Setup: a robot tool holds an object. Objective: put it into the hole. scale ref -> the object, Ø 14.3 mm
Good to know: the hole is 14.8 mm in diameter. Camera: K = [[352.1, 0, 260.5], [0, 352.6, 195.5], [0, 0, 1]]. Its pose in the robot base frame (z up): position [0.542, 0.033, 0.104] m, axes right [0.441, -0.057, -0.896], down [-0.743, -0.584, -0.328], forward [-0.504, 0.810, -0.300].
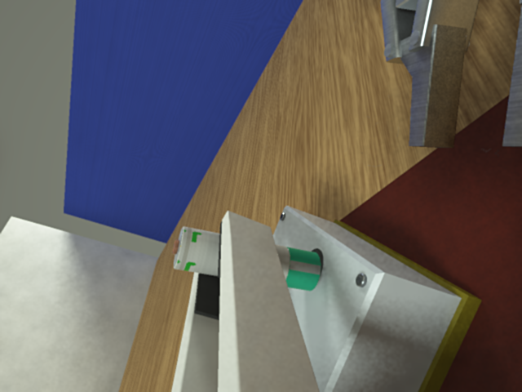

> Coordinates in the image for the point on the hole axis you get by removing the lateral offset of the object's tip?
(310, 266)
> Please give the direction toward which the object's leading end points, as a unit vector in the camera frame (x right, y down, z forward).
[0.94, 0.22, 0.26]
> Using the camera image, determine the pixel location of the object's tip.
(312, 271)
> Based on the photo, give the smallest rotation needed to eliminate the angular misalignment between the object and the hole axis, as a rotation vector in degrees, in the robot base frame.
[-2, 7, 0]
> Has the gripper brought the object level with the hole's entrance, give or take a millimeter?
Yes
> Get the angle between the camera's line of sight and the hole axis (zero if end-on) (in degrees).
61 degrees
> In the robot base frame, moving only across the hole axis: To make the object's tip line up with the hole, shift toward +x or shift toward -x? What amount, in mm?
-x, 0.5 mm
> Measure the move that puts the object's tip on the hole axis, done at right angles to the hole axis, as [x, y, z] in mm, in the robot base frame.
[-0.5, 3.0, 0.0]
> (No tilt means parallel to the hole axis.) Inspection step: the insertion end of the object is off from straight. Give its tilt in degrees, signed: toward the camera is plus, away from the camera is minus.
3°
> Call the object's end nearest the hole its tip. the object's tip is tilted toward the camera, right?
yes
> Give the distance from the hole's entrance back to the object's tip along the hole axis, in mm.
0.9 mm
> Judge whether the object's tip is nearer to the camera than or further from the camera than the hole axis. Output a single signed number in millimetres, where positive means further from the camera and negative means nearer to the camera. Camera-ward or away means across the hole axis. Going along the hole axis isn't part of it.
-2.5
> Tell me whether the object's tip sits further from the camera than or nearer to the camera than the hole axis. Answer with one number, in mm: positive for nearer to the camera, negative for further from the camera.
2.5
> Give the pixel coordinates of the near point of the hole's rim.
(322, 270)
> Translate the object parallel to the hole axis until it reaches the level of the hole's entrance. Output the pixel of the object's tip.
(314, 272)
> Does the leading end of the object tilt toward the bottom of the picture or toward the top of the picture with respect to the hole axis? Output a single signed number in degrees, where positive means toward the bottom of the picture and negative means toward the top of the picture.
-6
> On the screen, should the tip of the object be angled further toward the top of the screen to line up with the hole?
No
